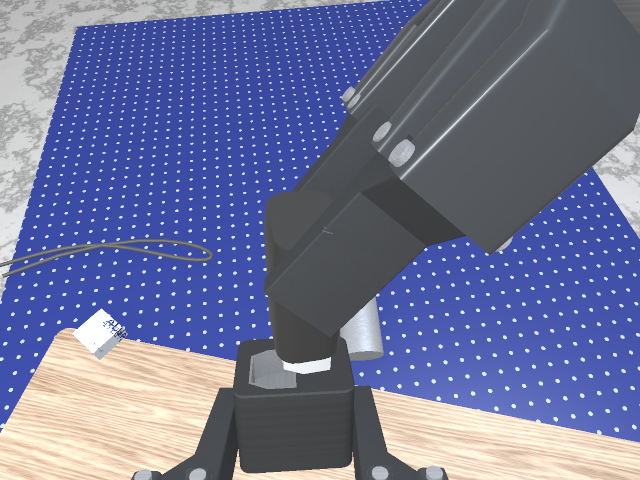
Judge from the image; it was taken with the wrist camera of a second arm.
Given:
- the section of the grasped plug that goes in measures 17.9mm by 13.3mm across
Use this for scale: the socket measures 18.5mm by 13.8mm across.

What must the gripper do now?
Swing the grasped plug's back end 15° farther from the camera, pivoting on its leading end. Twist it 9° clockwise, as seen from its back end. Move the grasped plug 10 mm left and 11 mm farther from the camera. Then push it straight in.
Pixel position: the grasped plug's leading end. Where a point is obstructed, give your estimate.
(302, 349)
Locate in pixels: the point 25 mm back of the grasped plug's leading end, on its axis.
(303, 292)
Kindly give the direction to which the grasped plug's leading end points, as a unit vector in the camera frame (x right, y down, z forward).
[-0.03, 0.77, 0.64]
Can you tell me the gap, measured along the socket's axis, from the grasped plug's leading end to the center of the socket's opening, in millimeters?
16
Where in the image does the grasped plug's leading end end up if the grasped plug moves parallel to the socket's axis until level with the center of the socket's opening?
(303, 389)
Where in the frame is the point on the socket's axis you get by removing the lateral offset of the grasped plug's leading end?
(270, 329)
